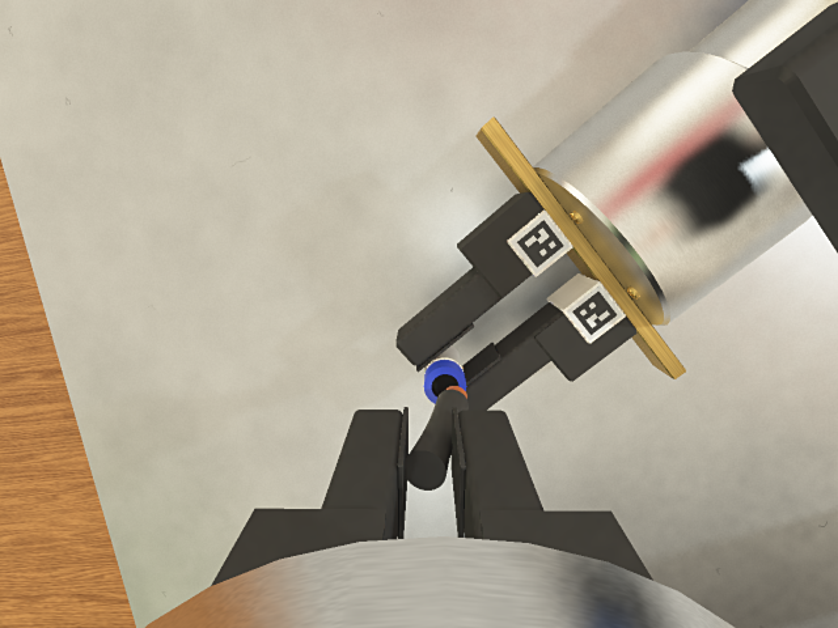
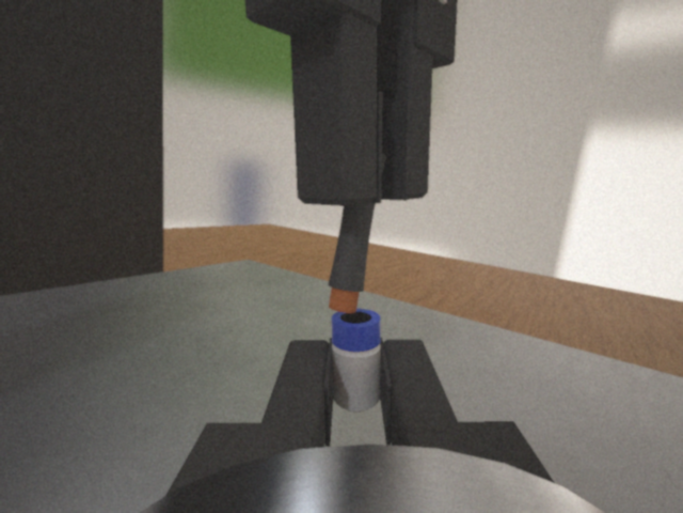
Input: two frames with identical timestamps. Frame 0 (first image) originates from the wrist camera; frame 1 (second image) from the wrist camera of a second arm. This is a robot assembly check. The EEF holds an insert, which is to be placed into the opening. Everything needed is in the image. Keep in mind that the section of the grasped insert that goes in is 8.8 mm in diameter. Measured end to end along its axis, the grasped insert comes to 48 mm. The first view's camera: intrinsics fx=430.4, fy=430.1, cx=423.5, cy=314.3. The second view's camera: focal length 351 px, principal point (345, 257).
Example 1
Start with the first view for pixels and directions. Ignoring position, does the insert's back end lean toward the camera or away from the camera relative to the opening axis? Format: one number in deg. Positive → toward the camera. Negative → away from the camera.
4

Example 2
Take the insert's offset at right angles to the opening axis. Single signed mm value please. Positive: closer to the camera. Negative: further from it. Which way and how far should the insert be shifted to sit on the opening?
2.9

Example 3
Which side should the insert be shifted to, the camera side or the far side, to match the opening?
The camera side, 2.9 mm.

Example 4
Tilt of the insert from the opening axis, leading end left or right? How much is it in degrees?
right, 13°
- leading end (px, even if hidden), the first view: (455, 396)
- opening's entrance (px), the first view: (445, 386)
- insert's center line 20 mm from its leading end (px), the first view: (445, 421)
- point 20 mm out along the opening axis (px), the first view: (447, 412)
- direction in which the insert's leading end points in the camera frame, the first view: [0.23, -0.21, 0.95]
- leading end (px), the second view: (342, 309)
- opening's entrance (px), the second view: (356, 317)
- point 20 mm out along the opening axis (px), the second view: (355, 255)
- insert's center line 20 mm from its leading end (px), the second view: (352, 245)
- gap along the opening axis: 3.2 mm
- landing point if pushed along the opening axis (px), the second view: (342, 318)
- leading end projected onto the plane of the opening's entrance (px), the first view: (455, 393)
